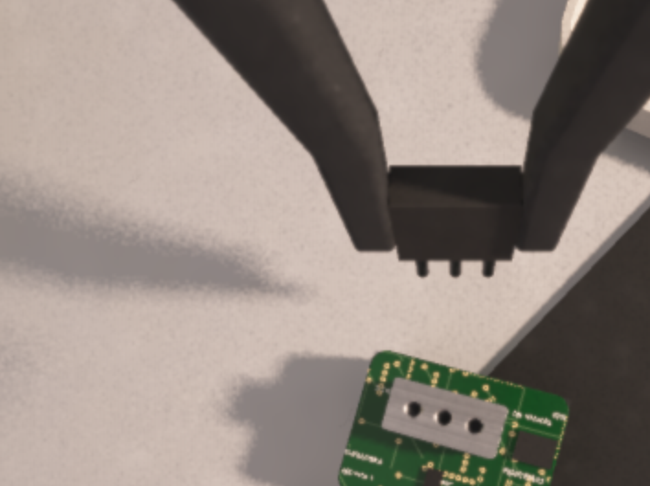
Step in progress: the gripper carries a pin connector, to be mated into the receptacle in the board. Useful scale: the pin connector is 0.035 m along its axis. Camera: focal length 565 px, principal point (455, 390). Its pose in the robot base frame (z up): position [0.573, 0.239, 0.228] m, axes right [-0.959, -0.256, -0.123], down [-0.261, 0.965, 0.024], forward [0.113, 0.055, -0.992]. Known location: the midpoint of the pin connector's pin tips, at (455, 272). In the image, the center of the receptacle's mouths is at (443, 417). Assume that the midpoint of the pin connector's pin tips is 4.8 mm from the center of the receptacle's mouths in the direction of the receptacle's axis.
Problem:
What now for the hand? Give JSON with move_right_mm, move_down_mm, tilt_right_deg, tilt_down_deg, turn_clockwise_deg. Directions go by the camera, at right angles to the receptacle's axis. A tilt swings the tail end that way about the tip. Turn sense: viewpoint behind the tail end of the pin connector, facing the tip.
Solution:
{"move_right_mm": -3.3, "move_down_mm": 35.7, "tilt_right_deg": -5, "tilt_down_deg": 11, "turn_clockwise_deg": 16}
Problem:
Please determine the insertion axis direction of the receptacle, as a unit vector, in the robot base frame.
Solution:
[0.00, 0.10, -0.99]
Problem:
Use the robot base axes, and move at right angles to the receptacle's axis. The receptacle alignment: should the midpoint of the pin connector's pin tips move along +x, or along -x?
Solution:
-x
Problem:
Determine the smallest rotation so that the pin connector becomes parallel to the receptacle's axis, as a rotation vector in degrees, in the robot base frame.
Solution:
[-12, 2, 0]
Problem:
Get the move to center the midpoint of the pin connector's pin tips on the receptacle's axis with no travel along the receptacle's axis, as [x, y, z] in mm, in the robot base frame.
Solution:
[-6.4, 35.1, 3.7]
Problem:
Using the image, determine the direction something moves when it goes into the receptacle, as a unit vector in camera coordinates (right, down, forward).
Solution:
[0.10, 0.08, 0.99]
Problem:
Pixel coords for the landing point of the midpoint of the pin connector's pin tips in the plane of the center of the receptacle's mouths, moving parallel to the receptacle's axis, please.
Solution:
(457, 277)
